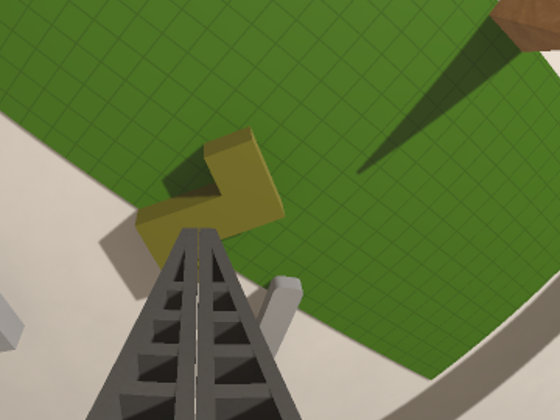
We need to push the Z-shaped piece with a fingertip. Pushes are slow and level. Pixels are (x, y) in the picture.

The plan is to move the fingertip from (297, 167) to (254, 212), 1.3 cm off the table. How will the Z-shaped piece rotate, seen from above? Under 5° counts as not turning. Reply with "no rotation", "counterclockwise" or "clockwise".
clockwise
